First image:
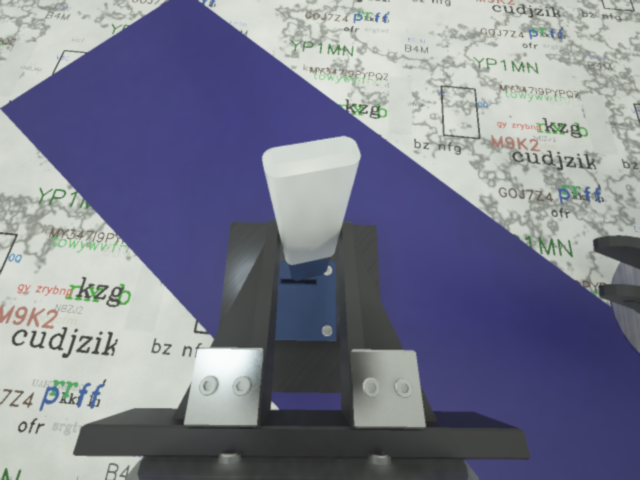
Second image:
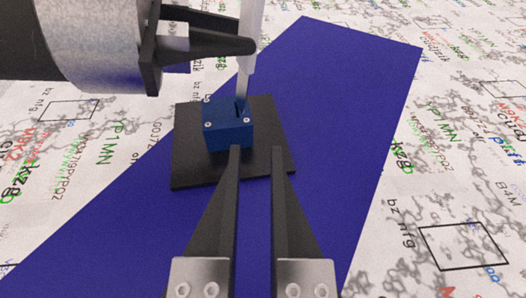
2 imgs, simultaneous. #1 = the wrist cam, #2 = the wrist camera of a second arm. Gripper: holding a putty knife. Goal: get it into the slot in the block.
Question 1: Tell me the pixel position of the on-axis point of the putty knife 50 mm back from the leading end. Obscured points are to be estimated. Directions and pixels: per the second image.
[245, 60]

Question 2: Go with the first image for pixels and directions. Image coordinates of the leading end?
[309, 277]

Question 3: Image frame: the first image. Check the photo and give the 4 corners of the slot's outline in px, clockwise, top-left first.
[280, 278], [316, 279], [316, 283], [280, 283]

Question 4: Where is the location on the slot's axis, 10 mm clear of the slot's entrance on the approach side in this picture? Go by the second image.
[236, 100]

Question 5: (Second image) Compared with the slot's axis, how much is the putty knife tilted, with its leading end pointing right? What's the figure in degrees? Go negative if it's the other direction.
-8

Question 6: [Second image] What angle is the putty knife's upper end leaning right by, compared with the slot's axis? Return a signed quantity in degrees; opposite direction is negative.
8

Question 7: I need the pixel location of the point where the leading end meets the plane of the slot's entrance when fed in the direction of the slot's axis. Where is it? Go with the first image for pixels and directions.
[309, 278]

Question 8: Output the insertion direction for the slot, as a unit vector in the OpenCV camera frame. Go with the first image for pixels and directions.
[-0.02, 0.29, 0.96]

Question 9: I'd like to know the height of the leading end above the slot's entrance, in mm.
5 mm

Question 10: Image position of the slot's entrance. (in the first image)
[298, 281]

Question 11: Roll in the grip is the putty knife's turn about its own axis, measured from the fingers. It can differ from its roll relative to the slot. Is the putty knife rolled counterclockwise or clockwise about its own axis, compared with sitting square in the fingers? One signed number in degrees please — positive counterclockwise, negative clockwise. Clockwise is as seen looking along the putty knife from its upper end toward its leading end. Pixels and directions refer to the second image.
14

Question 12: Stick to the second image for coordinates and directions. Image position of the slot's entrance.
[236, 108]

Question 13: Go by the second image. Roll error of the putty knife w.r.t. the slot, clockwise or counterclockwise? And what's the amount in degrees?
counterclockwise, 14 deg

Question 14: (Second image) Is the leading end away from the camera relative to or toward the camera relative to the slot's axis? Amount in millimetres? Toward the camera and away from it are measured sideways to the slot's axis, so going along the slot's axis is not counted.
toward, 6 mm

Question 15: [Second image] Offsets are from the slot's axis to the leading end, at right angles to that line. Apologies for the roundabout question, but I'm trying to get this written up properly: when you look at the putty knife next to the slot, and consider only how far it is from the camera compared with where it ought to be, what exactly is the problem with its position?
It's too close to the camera

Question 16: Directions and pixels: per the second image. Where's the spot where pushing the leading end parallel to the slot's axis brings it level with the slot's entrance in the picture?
[239, 113]

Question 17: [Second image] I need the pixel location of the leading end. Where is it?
[239, 109]

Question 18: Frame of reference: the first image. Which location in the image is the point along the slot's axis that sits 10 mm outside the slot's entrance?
[297, 279]

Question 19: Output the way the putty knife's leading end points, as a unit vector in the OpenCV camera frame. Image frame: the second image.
[-0.16, 0.61, 0.78]

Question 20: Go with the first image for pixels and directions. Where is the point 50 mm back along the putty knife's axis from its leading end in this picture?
[309, 247]

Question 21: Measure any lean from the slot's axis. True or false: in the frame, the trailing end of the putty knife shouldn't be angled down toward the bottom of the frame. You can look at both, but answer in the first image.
False

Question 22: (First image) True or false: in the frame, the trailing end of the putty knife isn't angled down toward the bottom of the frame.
True

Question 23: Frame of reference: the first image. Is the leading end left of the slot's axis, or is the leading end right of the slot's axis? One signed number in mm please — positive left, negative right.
-6

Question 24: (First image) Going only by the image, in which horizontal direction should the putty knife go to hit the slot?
Leftward

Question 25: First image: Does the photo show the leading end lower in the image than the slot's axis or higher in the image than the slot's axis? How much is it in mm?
higher, 2 mm

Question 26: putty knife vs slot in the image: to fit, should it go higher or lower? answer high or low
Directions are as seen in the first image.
low
